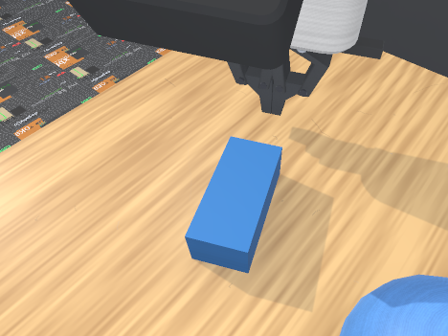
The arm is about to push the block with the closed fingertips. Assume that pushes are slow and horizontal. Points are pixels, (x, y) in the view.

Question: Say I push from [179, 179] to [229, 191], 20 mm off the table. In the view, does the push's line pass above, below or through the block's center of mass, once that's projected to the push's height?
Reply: Through it

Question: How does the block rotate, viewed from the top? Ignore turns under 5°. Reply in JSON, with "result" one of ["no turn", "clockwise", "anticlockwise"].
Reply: {"result": "no turn"}
